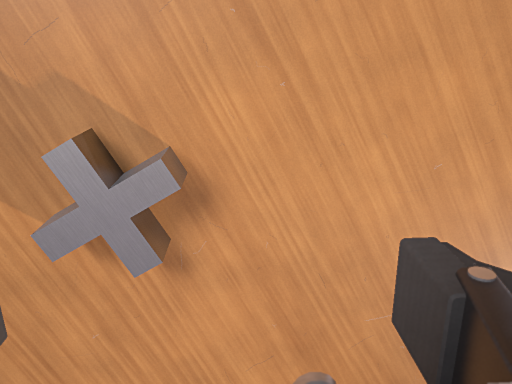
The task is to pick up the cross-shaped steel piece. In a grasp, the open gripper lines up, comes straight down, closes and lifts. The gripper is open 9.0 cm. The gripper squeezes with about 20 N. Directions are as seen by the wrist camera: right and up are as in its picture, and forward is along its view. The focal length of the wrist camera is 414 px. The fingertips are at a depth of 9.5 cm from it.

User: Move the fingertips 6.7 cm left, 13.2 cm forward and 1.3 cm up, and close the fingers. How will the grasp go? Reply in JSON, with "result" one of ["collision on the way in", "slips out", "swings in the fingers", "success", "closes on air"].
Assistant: {"result": "success"}

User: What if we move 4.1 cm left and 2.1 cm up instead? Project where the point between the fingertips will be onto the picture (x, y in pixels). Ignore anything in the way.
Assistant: [20, 196]

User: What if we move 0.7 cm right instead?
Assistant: [232, 289]

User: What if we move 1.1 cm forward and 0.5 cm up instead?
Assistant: [206, 261]

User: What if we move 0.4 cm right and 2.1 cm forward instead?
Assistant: [223, 271]

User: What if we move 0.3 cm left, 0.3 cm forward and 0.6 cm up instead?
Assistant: [191, 261]

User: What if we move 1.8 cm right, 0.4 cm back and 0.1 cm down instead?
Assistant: [281, 298]

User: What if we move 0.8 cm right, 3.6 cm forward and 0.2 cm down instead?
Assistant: [240, 269]
